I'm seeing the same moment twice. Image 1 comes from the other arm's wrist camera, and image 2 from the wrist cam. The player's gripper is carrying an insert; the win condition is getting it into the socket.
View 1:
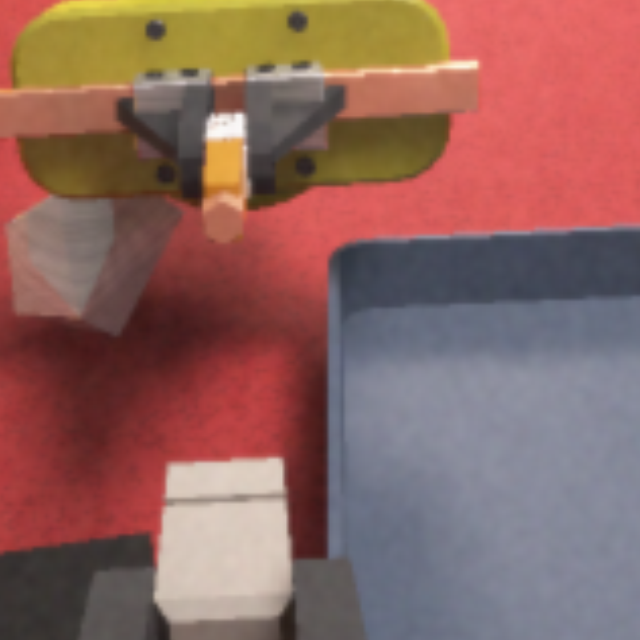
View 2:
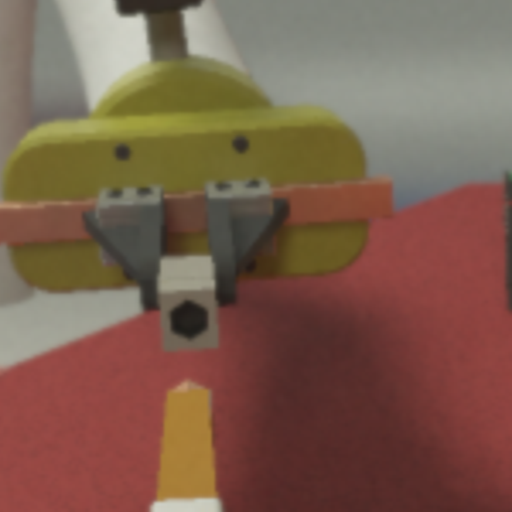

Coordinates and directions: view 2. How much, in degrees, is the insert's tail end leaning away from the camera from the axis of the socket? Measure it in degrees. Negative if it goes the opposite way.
+1
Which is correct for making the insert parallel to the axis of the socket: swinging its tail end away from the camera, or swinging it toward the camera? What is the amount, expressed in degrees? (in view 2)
toward, 1°
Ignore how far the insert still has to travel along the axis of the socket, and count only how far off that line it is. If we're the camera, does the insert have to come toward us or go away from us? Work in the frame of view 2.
away from us
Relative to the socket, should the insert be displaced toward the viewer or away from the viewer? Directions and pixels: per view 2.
Away from the viewer
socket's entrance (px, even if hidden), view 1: [229, 518]
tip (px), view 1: [222, 222]
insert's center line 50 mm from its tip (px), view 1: [227, 149]
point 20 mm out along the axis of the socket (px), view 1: [229, 427]
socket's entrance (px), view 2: [188, 320]
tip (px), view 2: [189, 402]
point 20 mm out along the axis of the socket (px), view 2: [189, 359]
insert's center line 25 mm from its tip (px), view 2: [190, 501]
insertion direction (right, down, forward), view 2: [0.01, -0.15, 0.99]
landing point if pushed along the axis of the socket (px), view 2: [186, 264]
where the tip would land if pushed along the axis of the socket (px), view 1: [218, 410]
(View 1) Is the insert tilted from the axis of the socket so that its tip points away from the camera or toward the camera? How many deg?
toward, 1°
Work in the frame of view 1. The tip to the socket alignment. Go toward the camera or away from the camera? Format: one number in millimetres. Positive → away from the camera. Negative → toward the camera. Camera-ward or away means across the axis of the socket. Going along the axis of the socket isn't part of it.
+11.8
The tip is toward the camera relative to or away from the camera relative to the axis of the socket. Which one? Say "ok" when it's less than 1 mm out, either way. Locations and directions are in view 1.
toward
